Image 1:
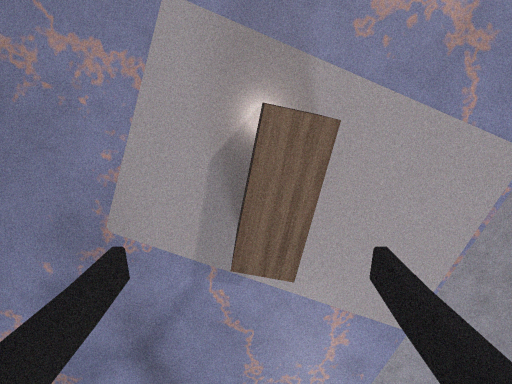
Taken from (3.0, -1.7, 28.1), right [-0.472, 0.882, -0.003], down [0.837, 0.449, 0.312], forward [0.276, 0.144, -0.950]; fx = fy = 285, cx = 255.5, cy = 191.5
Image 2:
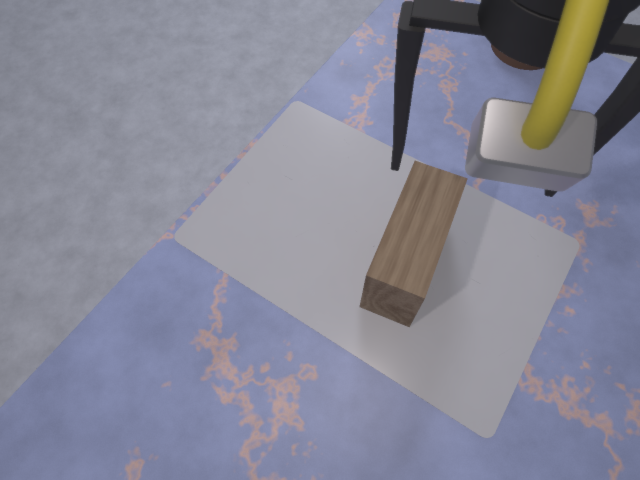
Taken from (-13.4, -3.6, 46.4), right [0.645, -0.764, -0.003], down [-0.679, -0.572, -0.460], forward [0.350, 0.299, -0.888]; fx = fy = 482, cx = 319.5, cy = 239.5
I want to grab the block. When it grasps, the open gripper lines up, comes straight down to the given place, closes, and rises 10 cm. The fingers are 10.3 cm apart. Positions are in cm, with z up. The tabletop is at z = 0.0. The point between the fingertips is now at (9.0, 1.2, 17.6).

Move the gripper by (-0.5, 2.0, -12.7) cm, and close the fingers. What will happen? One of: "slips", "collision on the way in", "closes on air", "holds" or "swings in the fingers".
holds
